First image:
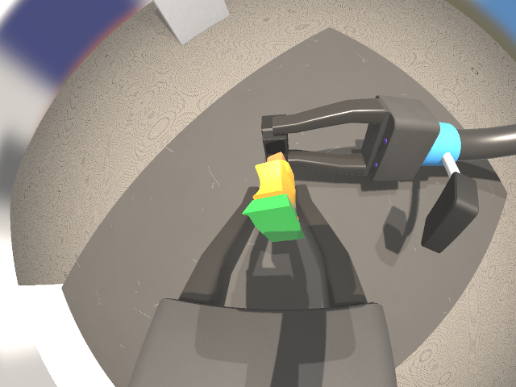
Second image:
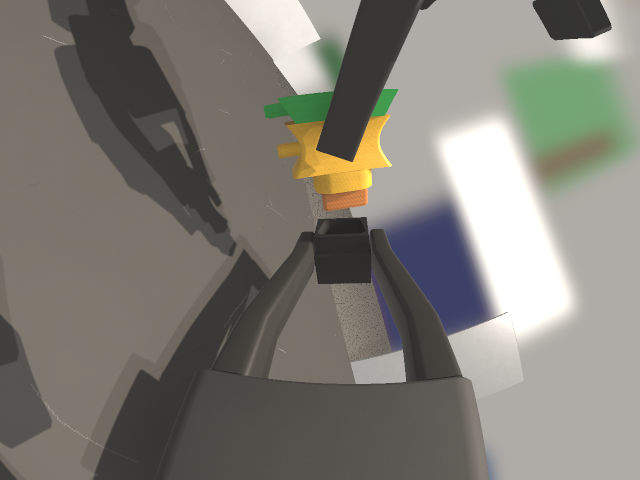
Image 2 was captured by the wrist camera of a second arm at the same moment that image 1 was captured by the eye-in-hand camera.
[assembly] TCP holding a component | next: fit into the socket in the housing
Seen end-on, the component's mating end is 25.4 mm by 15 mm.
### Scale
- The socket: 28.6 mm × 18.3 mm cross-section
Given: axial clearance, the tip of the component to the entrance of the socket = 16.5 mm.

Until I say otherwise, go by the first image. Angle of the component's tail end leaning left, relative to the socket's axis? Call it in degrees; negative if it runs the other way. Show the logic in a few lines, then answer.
Tip at (278, 162)
50 mm back along its center line: (278, 211)
If it were straight, that would be at (278, 211)
The difference has a component of 0.0 px right
At about 1.32 px/mm, that's 0.0 / 1.32 = 0.0 mm
Its tail end leans asin(0.0 / 50) = 0° that way
Answer: 0
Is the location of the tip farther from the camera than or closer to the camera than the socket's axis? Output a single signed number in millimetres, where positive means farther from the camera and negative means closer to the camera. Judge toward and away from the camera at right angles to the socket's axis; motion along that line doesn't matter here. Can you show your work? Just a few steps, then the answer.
The first image: tip at (278, 162), socket at (276, 151)
The second image: tip at (343, 203), socket at (341, 226)
Let g be the gap along the axis, d the offset away from the first image's camera, and s the offset to the right in the first image
s ≈ 1.9 mm
In the first image it looks 9.8 mm out along the axis: 0.7 g + 0.71 d = 9.8
In the second image it looks 2.2 mm across the axis (right is positive): -0.99 d - 0.14 s = 2.2
Solving: g = 16.5 mm, d = -2.5 mm
Answer: -2.5
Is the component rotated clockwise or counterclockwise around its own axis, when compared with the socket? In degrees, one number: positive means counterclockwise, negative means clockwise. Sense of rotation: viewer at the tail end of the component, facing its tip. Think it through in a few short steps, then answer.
Across its tip, its midline runs from (270, 164) to (285, 160)
Matched to the socket, that would run from (270, 163) to (286, 162)
So it's rolled about 14° counterclockwise
Answer: 14
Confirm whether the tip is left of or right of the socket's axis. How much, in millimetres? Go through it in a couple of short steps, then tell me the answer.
Tip at (278, 162), socket at (276, 151)
Gap along the axis ≈ 16.5 mm
Pushed straight in, it lands at (277, 149)
Its miss has a component of 2.0 px right
Scale that way ≈ 1.04 px/mm
Offset = 2.0 / 1.04 = 1.9 mm
Answer: right, 1.9 mm
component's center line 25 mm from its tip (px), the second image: (340, 161)
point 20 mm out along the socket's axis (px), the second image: (339, 196)
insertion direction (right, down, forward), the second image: [0.11, 0.83, 0.54]
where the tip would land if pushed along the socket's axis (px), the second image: (345, 227)
